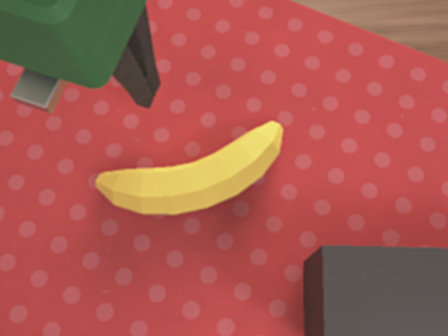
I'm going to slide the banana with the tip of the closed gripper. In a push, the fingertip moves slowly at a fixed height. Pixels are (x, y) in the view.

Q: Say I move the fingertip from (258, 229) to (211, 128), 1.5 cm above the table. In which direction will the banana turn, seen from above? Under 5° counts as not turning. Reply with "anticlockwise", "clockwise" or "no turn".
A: anticlockwise
